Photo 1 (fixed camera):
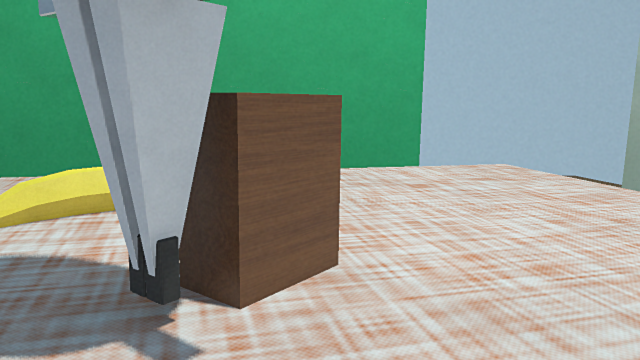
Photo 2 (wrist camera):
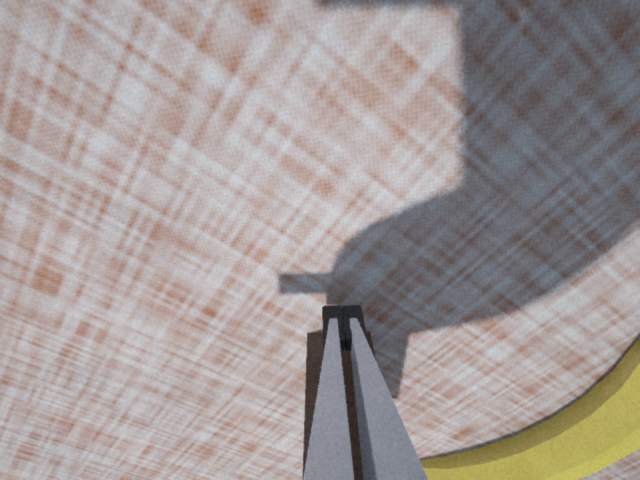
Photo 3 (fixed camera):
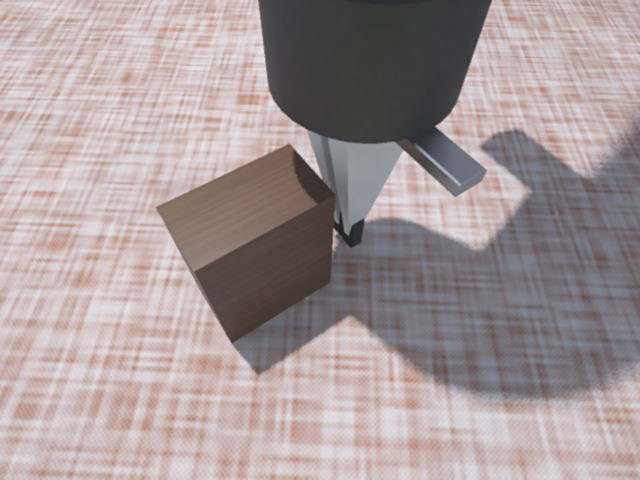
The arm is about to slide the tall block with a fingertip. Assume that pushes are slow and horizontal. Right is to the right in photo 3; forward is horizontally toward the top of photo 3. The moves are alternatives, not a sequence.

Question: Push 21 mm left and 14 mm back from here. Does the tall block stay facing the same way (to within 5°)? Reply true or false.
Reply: true

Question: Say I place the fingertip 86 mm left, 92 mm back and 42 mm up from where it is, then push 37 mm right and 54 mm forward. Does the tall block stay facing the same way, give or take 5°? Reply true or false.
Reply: true

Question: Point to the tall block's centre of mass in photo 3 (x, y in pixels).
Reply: (258, 251)
